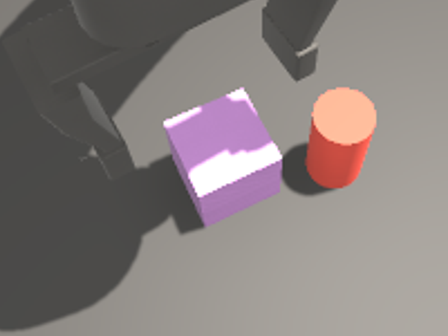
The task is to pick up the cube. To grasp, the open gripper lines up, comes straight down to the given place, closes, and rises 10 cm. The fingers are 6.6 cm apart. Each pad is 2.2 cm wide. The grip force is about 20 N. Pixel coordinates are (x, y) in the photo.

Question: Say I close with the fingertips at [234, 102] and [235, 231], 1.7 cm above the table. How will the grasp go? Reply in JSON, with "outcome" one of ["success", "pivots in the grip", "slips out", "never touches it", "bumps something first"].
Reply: {"outcome": "success"}
